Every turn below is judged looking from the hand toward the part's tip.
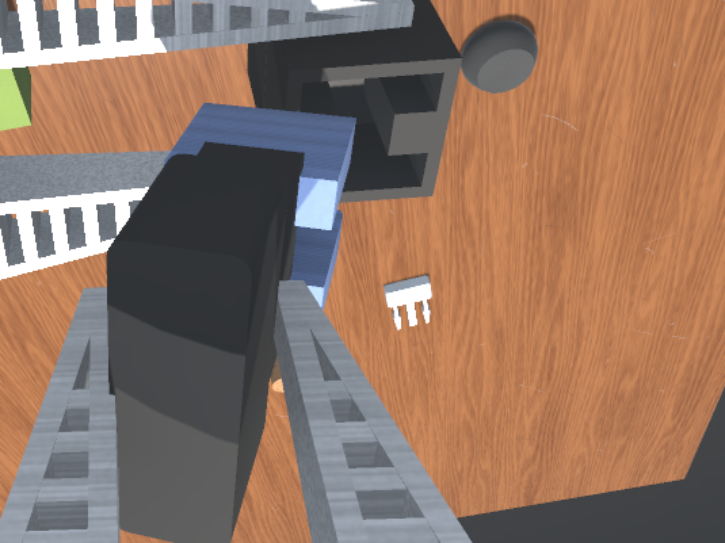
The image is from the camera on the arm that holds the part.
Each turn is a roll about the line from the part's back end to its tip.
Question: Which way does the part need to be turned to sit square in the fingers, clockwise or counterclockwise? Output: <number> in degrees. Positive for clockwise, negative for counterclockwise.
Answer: -1
